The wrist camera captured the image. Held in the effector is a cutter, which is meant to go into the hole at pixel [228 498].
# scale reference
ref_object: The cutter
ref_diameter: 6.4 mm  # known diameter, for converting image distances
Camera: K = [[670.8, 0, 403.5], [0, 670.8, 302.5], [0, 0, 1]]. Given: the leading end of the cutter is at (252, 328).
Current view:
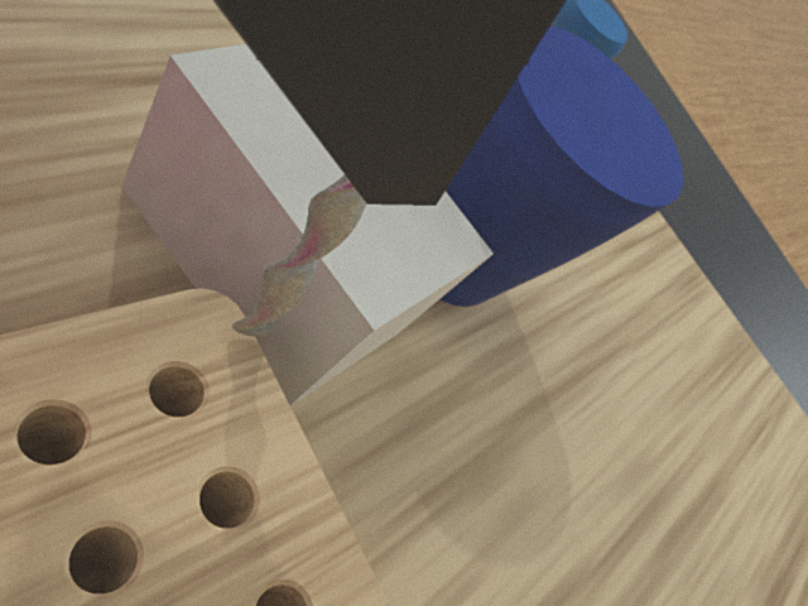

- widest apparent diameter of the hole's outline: 57 px
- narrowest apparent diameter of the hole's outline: 55 px

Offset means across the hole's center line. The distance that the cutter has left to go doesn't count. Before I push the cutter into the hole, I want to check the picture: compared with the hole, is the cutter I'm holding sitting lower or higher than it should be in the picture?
higher
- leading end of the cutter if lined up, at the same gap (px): (234, 493)

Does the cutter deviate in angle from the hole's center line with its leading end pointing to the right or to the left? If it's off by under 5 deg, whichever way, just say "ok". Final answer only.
ok

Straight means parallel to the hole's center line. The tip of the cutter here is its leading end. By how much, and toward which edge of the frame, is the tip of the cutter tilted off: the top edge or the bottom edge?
2° toward the bottom edge

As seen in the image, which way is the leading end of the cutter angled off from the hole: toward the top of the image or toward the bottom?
bottom
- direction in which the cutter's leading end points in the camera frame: [-0.50, 0.51, 0.70]
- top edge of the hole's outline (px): (232, 470)
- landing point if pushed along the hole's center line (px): (246, 334)
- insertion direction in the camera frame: [-0.52, 0.47, 0.71]
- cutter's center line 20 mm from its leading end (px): (303, 255)
